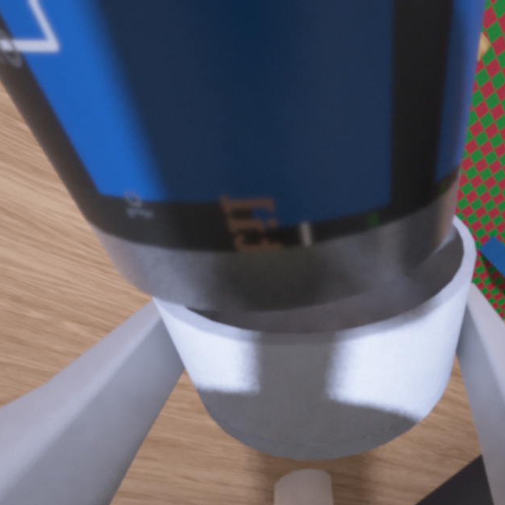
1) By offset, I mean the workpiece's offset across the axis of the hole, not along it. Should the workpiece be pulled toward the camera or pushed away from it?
pushed
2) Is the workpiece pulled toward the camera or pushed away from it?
pulled
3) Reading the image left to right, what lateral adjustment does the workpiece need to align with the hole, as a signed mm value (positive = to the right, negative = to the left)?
+4.8 mm
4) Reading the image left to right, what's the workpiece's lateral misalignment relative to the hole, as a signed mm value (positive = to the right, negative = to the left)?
-4.8 mm
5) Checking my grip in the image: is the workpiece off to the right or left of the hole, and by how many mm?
Left, 4.8 mm
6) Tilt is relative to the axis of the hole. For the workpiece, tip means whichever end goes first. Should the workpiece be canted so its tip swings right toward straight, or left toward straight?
Left
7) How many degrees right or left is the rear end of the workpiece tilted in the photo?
2° left.
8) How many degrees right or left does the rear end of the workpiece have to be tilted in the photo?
2° right.
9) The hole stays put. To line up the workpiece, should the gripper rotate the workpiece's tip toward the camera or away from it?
Rotate the tip 3° toward the camera.
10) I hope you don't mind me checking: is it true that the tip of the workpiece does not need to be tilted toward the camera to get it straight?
No
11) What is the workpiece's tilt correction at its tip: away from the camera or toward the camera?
The tip needs 3° toward the camera.
